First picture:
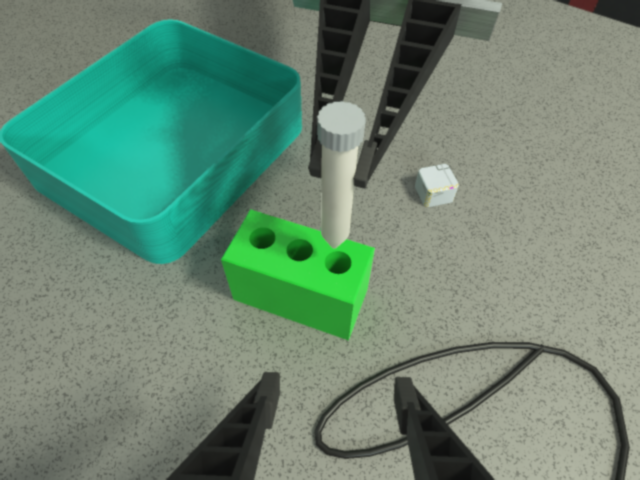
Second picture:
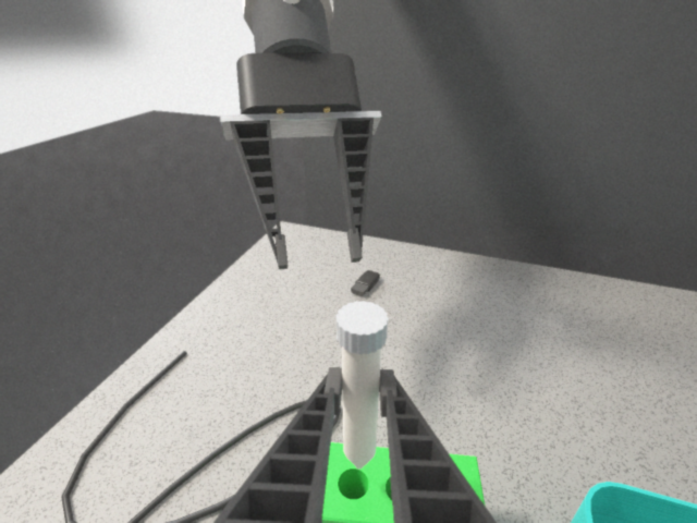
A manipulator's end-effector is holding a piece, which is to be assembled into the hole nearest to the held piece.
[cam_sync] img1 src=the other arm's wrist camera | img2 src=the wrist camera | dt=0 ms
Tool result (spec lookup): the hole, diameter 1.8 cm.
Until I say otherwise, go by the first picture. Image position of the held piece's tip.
(334, 245)

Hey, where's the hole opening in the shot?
(338, 262)

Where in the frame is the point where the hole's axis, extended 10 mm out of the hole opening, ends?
(338, 254)

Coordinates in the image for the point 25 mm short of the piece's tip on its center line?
(335, 222)

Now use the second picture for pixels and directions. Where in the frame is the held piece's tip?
(359, 465)

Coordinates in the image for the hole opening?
(353, 483)

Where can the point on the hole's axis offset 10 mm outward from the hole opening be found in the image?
(353, 473)

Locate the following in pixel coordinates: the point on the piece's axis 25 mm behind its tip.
(359, 437)

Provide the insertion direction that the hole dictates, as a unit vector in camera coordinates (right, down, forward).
[0.00, 0.85, 0.52]

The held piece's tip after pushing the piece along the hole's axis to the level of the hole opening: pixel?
(358, 484)

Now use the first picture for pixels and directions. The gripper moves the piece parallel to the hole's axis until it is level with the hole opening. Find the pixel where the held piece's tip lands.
(333, 261)

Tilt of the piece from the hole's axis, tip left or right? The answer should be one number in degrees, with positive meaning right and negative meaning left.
0

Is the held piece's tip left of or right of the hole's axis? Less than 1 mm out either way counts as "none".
Left

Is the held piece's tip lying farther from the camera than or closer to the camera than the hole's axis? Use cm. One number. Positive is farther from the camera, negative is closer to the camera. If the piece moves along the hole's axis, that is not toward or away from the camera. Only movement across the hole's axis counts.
0.09

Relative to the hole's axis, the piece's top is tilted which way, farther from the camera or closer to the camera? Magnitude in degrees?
1° closer
